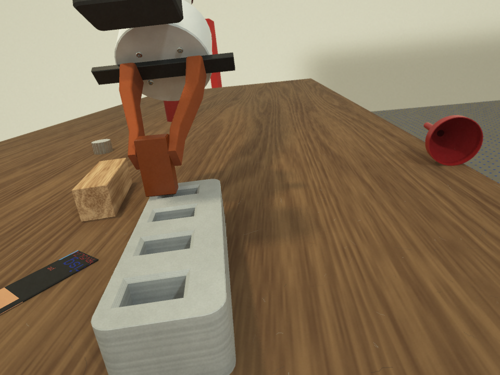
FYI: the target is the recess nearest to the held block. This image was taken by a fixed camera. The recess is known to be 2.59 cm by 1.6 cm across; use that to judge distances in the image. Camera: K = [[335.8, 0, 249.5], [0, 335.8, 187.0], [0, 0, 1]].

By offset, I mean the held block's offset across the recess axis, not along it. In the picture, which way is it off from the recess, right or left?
left
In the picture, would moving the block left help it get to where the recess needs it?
No
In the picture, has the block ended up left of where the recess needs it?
Yes
